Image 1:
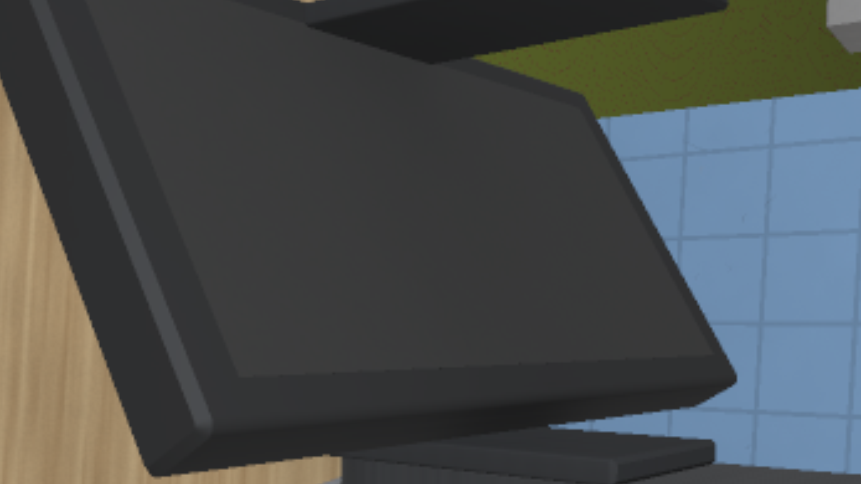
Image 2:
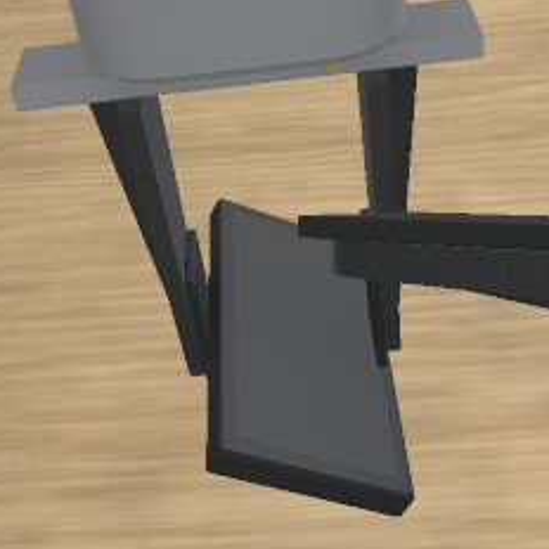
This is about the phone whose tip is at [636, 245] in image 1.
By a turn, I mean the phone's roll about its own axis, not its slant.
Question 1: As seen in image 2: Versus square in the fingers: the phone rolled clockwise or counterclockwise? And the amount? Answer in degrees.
clockwise, 31.0°
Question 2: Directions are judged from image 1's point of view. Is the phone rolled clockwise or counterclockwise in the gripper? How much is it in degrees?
counterclockwise, 31.0°
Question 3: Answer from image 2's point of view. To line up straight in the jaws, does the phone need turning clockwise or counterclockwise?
counterclockwise
